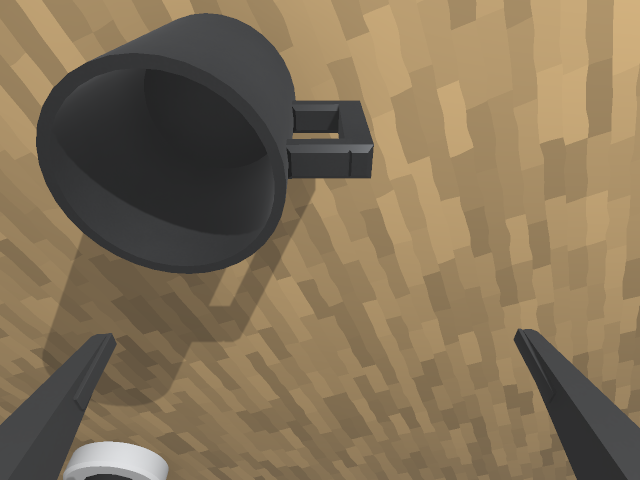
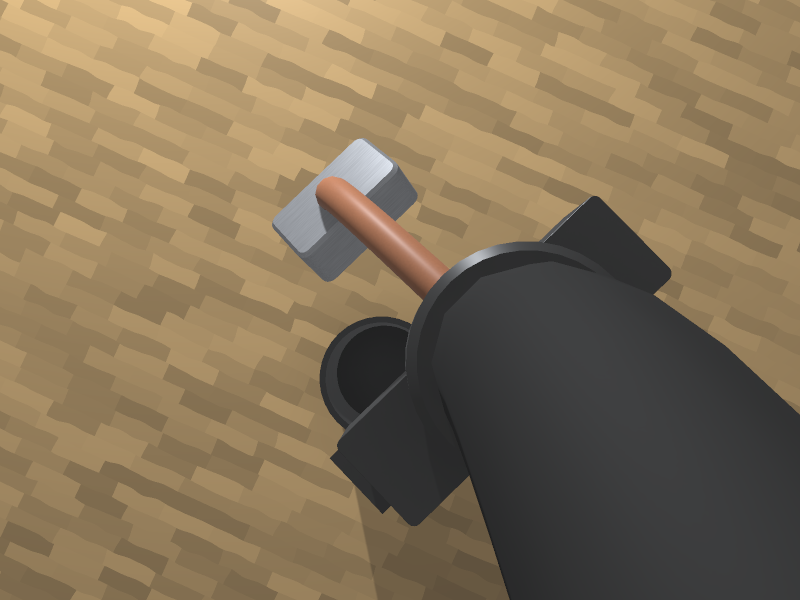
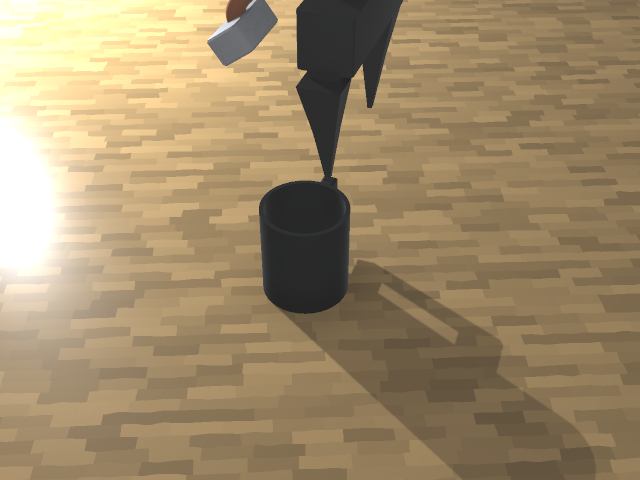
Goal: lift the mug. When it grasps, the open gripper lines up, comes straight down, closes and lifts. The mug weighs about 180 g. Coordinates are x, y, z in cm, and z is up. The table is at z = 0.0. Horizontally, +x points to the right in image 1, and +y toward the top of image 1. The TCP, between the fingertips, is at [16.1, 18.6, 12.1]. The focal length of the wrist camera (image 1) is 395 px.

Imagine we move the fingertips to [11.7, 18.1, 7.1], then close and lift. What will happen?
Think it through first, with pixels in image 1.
Open fingertips: [51, 239] and [331, 237]
Their height above the table: 7.1 cm
Way in: clear.
The fingers overlap it by 1.0 cm from their tips.
They meet a corner or a slope.
That's too steep for friction to hold.
Answer: It slips out as the fingers close.
